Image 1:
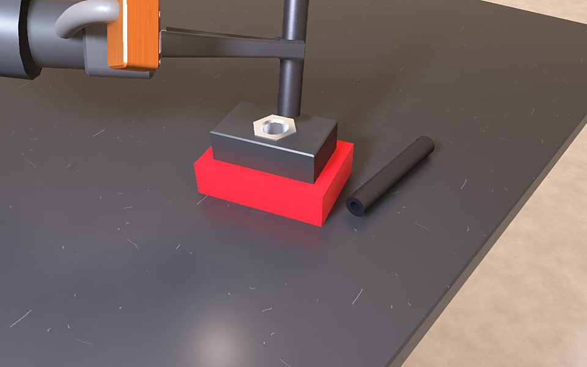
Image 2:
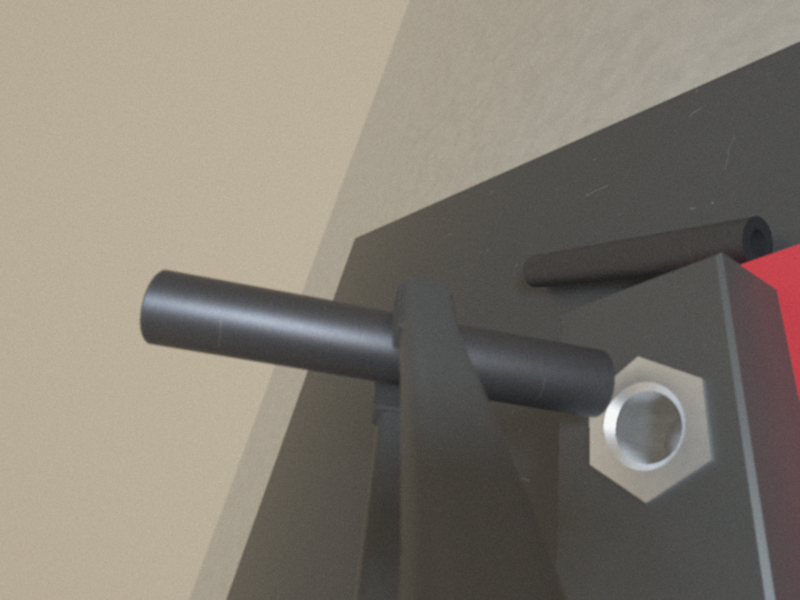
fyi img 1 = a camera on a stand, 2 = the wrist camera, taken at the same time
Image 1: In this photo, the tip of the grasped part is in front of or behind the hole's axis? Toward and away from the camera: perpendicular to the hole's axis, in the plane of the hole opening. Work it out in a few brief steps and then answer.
Image 1: tip at [288, 114], hole at [274, 126]
Image 2: tip at [594, 383], hole at [641, 424]
Let g be the gap along the axis, d the offset away from image 1's camera, and s the offset to the right in image 1
s ≈ 12.3 mm
In image 1 it looks 9.9 mm out along the axis: 0.84 g + 0.54 d - 0.01 s = 9.9
In image 2 it looks -6.6 mm across the axis (down is positive): 0.76 d - 0.65 s = -6.6
Solving: g = 10.8 mm, d = 1.8 mm
=> Behind

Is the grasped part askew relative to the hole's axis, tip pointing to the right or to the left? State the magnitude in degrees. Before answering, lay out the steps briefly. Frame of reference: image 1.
Tip at [288, 114]
50 mm back along its center line: [292, 55]
If it were straight, that would be at [287, 60]
The difference has a component of 6.0 px to the right
At about 1.23 px/mm, that's 6.0 / 1.23 = 4.9 mm
Its rear end leans asin(4.9 / 50) = 6° that way, so its tip points to the left
=> 6 degrees left

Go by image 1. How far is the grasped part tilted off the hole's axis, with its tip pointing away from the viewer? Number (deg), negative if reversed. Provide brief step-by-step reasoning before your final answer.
If it were straight, the grasped part would be seen about 59° from end-on
It's seen about 78° from end-on
Its rear end leans 78 - 59 = 19° away from the viewer, so its tip points toward the viewer
=> -19

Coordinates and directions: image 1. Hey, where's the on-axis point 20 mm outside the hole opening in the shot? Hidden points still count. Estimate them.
[273, 106]

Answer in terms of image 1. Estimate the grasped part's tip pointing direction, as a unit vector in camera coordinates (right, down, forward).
[-0.07, 0.94, 0.34]

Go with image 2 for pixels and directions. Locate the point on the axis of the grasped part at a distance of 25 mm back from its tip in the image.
[514, 369]

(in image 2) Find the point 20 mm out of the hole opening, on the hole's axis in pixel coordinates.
[592, 406]

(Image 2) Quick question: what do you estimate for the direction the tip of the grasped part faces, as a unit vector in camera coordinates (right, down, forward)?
[0.98, 0.18, 0.12]

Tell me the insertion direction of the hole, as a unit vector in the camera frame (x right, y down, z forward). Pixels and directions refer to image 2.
[0.85, 0.35, 0.39]

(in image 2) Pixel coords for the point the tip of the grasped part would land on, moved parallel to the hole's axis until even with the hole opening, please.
[619, 393]

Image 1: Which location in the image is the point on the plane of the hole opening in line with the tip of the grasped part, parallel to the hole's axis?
[288, 125]
